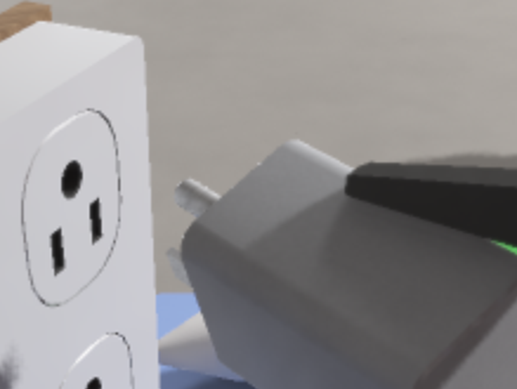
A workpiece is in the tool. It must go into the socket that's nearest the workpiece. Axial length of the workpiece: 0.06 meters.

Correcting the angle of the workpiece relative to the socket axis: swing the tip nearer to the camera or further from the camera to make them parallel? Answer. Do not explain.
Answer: Nearer
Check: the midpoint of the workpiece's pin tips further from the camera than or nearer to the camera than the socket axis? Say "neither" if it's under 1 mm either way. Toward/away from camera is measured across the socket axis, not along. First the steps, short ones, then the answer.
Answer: Tip at (191, 216), socket at (74, 210)
Gap along the axis ≈ 24.0 mm
Pushed straight in, it lands at (70, 188)
Its miss has a component of 8.3 px nearer to the camera
Scale that way ≈ 2.97 px/mm
Offset = 8.3 / 2.97 = 2.8 mm
Final answer: Nearer
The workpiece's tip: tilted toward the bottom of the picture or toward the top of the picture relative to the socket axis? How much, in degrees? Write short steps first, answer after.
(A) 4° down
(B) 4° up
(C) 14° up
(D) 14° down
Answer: Tip at (191, 216)
50 mm back along its center line: (424, 360)
If it were straight, that would be at (487, 285)
The difference has a component of 85.5 px toward the bottom of the picture
At about 6.98 px/mm, that's 85.5 / 6.98 = 12.2 mm
Its tail end leans asin(12.2 / 50) = 14° that way, so its tip points toward the top of the picture
Final answer: C
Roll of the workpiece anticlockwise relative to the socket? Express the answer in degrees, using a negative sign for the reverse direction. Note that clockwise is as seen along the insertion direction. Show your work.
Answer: Across its tip, its midline runs from (161, 243) to (221, 190)
Matched to the socket, that would run from (159, 230) to (223, 203)
So it's rolled about 22° anticlockwise
Final answer: 22
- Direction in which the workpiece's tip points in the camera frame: [-0.65, -0.53, 0.55]
